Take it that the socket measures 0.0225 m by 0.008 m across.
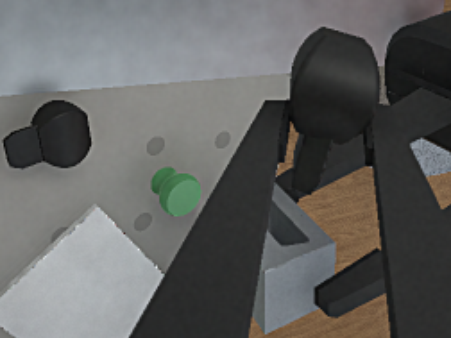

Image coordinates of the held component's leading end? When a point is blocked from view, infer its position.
(301, 181)

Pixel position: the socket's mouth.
(277, 222)

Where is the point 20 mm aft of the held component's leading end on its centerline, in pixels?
(321, 115)

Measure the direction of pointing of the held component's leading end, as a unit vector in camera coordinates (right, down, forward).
[-0.28, 0.95, 0.14]

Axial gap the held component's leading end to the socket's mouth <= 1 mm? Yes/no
No

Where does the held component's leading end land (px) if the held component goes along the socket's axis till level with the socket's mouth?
(300, 214)

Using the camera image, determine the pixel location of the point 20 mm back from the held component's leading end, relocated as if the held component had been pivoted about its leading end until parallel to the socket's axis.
(302, 118)

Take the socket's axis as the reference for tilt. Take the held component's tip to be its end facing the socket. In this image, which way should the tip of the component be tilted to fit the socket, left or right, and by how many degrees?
Right, 16 degrees

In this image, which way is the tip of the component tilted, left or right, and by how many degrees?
Left, 16 degrees

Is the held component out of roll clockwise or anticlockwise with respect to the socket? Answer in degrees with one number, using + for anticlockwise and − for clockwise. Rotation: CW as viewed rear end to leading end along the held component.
-34

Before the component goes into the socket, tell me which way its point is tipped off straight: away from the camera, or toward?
Toward

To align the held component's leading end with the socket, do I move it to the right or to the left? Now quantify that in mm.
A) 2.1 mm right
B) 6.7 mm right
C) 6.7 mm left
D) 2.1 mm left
C

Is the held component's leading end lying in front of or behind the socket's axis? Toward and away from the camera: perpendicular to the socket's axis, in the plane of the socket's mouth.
Behind

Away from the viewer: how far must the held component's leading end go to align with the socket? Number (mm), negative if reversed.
-3.6
